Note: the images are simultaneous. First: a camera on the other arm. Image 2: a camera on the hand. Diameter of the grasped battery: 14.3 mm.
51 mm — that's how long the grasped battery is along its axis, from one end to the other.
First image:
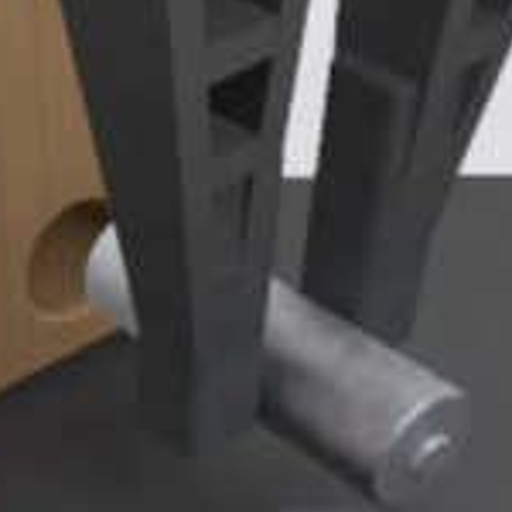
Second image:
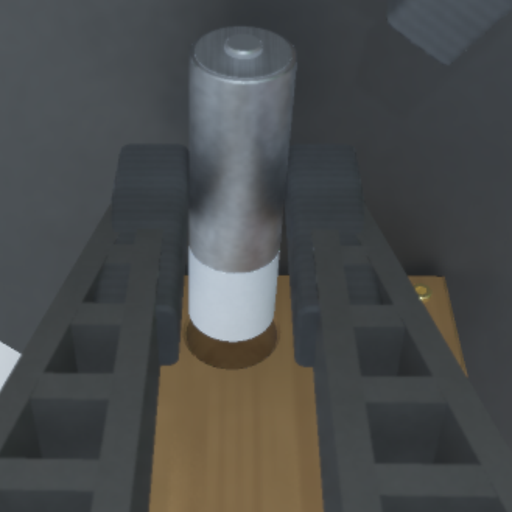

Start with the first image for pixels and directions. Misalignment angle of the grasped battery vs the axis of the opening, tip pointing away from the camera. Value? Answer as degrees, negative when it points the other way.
1
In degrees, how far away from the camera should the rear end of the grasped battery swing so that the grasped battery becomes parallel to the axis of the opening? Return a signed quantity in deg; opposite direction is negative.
1
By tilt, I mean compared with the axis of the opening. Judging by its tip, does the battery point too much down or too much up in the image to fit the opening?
up
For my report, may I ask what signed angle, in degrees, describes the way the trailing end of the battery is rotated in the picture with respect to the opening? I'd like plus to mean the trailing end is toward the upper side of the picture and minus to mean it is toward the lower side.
-2°
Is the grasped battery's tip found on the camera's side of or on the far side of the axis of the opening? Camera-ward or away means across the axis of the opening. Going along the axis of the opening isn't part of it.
Camera's side
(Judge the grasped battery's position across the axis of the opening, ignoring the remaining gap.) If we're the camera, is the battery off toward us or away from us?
toward us
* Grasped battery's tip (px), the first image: (128,260)
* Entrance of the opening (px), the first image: (77,261)
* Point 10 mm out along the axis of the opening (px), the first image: (125,290)
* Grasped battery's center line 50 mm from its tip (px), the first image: (425,453)
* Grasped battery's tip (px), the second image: (231,310)
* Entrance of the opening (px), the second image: (231,330)
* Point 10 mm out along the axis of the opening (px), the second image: (231,292)
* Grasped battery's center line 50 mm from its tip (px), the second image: (243,51)
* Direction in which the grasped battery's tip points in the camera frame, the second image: [-0.01, 0.75, 0.66]
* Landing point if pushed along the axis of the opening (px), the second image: (231,351)
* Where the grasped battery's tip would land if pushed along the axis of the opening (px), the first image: (75,229)
